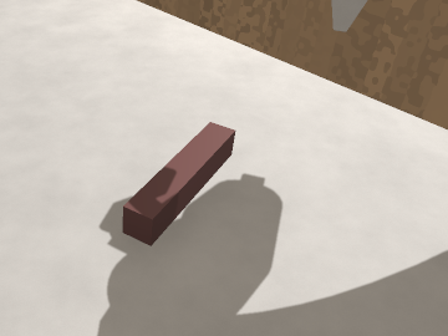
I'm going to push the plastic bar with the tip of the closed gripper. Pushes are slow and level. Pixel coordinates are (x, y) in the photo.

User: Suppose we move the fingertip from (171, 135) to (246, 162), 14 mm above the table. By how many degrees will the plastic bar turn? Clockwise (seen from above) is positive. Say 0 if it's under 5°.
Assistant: 36
